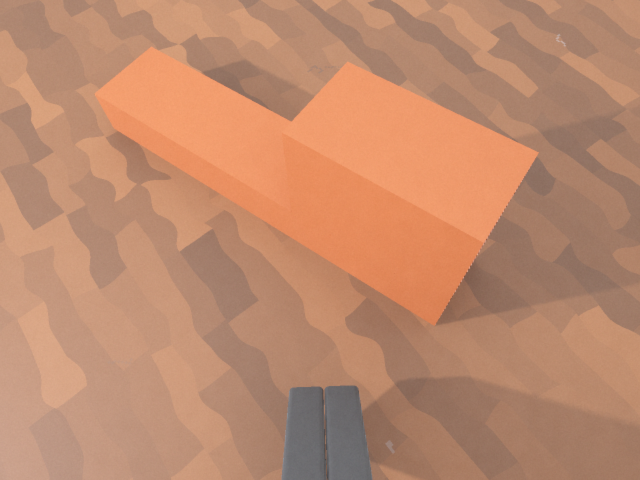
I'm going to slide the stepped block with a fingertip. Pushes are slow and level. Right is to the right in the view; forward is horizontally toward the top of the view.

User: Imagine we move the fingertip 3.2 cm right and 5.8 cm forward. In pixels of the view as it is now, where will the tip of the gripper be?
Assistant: [426, 216]

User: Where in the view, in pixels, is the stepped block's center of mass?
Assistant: [323, 177]

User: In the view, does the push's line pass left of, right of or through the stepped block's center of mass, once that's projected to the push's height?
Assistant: Right of it

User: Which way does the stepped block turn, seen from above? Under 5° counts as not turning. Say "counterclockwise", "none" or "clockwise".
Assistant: counterclockwise
